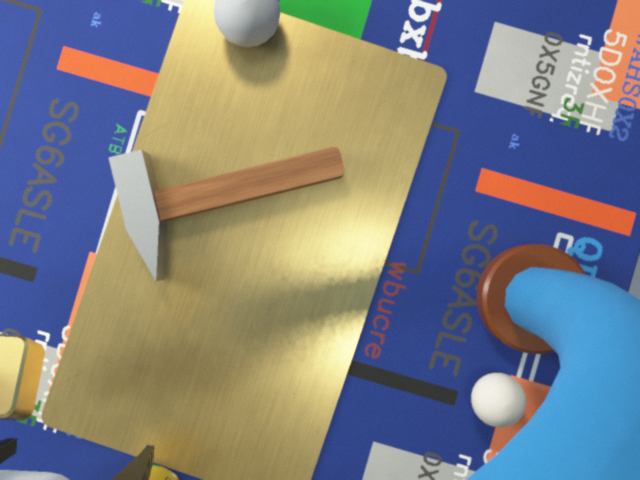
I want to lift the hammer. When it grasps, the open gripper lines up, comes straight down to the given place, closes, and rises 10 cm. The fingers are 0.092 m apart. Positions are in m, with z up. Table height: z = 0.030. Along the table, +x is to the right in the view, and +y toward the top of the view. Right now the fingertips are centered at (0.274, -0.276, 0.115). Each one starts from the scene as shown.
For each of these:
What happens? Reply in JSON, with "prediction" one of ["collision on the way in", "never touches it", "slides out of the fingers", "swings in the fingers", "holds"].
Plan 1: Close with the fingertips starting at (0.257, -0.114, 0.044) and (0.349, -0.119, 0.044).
{"prediction": "holds"}
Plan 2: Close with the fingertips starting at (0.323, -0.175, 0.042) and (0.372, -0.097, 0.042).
{"prediction": "collision on the way in"}
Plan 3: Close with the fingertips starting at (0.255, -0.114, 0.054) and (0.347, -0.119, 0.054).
{"prediction": "holds"}
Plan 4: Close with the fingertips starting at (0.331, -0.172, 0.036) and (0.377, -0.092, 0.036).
{"prediction": "collision on the way in"}
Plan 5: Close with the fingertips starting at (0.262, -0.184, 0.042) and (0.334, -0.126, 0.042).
{"prediction": "swings in the fingers"}
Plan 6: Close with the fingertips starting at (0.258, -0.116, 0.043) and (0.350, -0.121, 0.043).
{"prediction": "holds"}
